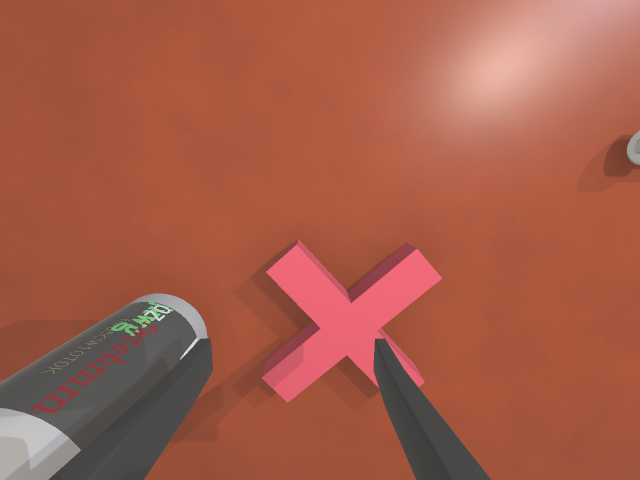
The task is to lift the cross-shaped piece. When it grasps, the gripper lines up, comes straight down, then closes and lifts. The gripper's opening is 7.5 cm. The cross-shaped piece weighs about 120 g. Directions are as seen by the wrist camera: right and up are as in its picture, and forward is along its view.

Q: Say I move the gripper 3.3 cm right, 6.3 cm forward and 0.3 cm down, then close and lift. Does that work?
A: Yes

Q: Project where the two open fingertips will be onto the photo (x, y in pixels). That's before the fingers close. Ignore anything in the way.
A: [296, 320] and [404, 321]

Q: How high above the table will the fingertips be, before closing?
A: 1.3 cm
